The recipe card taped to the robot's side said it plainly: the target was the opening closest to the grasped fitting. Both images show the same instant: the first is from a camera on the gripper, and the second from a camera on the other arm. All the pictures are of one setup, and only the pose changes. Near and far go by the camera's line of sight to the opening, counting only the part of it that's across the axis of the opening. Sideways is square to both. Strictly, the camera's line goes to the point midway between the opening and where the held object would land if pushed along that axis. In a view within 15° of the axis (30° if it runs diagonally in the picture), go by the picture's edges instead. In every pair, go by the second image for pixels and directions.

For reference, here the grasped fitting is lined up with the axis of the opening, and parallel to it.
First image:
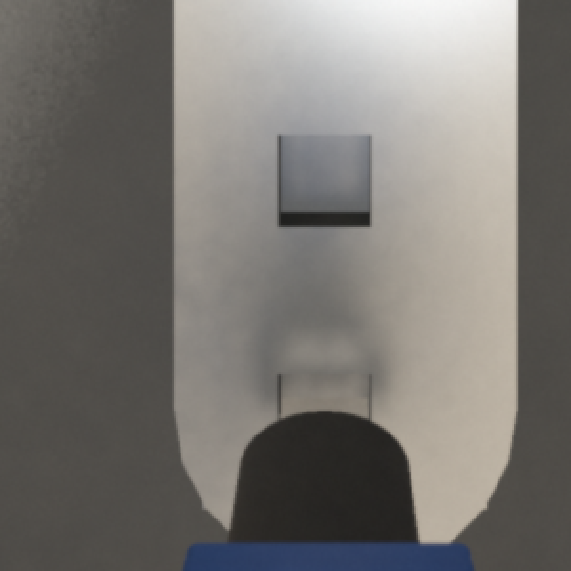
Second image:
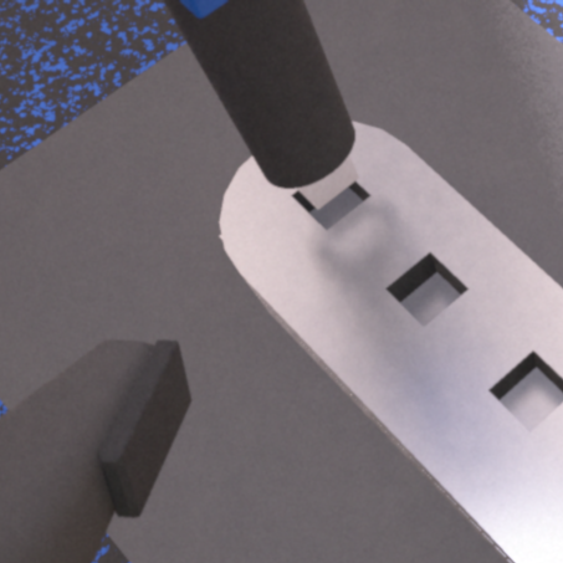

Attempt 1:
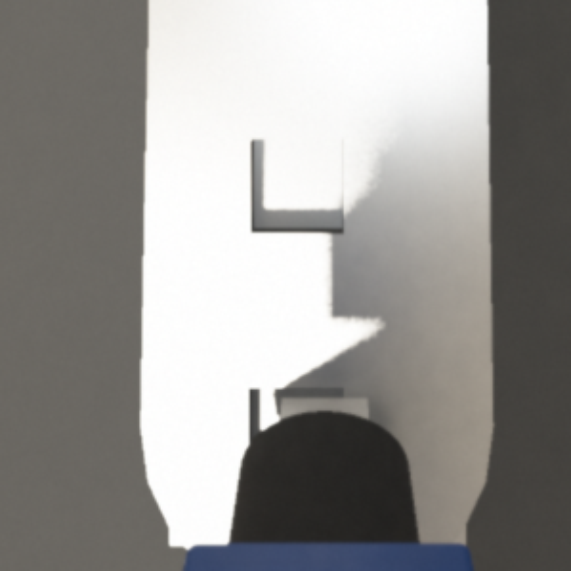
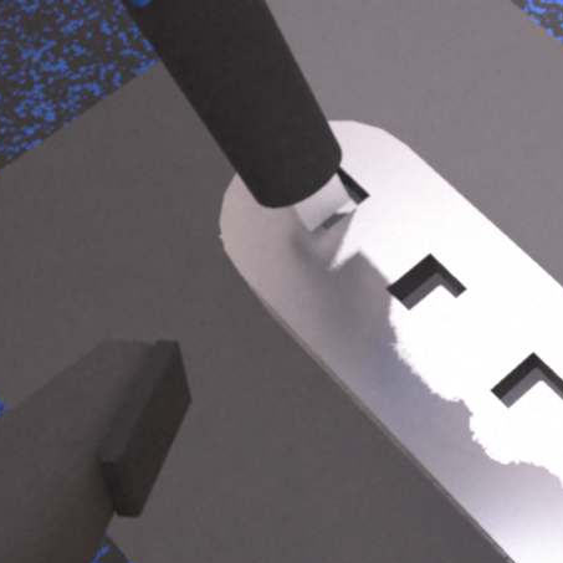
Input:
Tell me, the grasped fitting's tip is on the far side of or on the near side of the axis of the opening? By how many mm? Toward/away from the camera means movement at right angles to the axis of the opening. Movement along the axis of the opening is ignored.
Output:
0.7 mm to the near side
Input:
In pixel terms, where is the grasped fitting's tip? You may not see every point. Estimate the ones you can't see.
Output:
[316, 203]

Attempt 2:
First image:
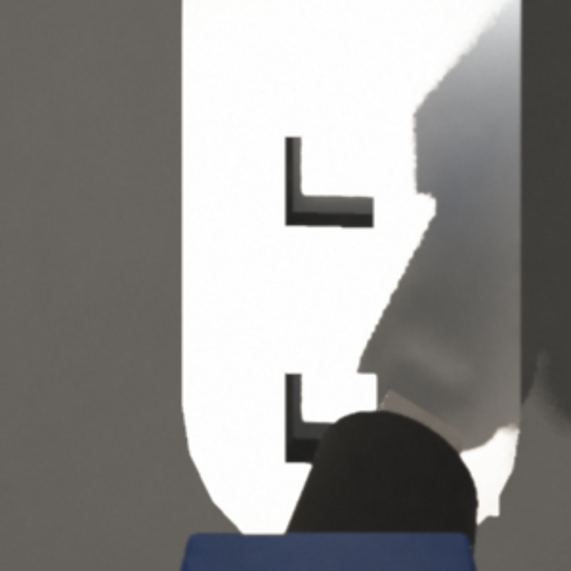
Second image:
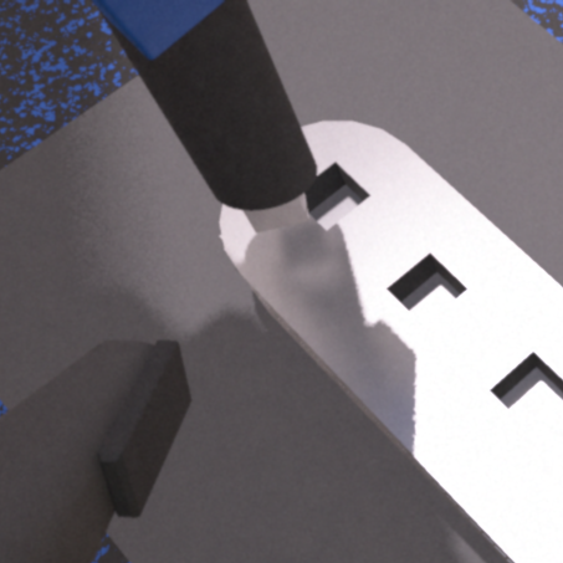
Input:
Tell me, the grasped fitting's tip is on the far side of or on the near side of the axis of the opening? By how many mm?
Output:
1.9 mm to the near side
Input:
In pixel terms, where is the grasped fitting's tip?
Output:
[279, 206]

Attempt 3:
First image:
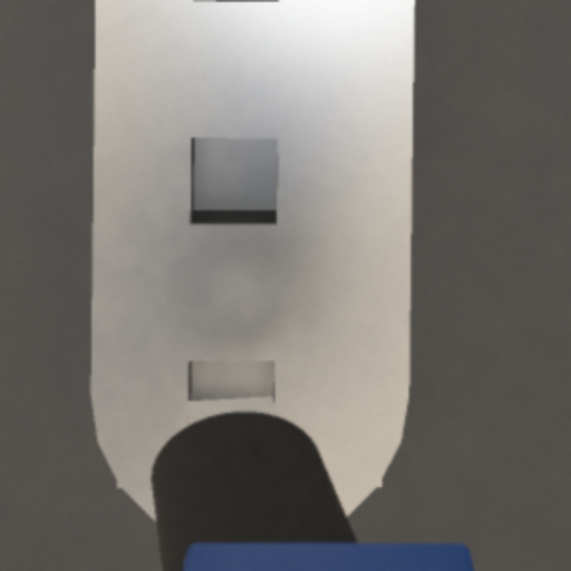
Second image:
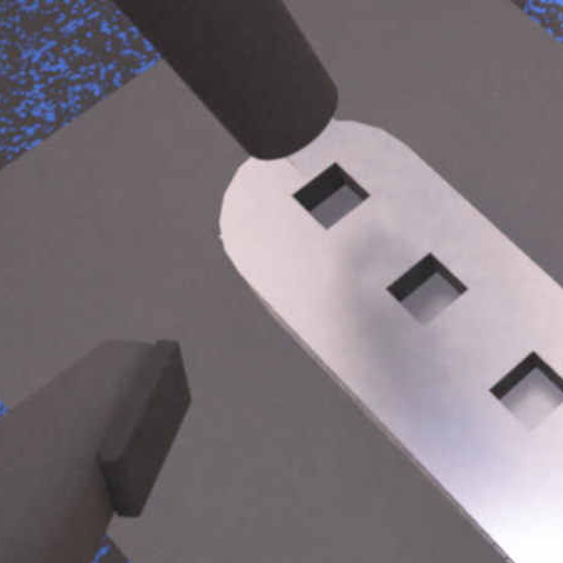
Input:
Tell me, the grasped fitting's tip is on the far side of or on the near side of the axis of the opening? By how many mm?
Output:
2.2 mm to the near side
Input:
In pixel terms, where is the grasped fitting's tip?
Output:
[311, 144]

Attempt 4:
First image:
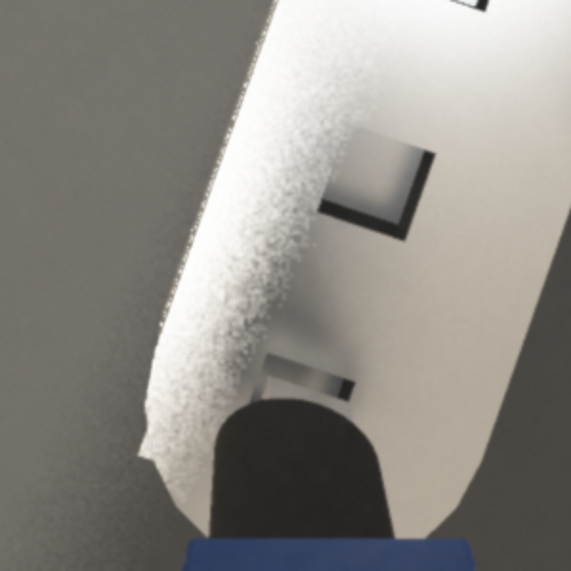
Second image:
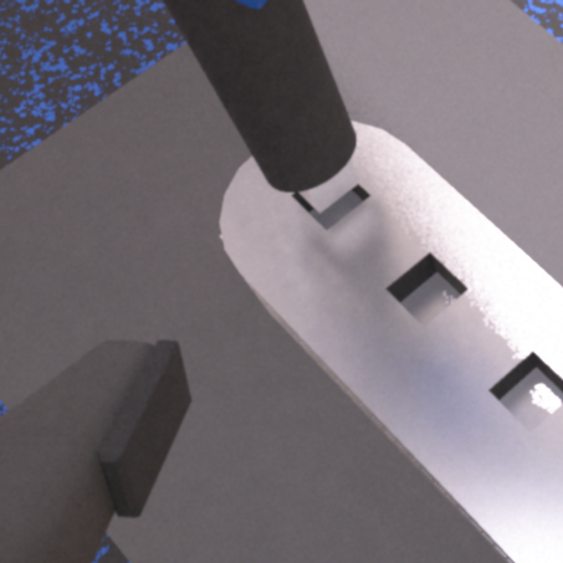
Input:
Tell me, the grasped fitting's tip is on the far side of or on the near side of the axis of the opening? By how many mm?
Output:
0.3 mm to the far side
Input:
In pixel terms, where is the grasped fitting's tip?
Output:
[324, 182]
